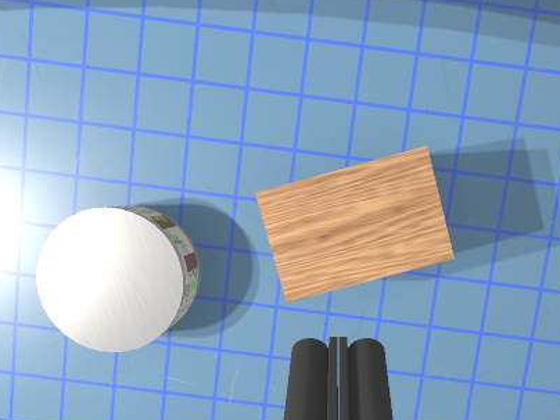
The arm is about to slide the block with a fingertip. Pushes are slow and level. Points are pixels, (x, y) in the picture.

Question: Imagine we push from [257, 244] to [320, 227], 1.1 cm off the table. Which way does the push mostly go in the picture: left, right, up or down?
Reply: right

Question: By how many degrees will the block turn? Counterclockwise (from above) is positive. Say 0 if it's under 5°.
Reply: 0
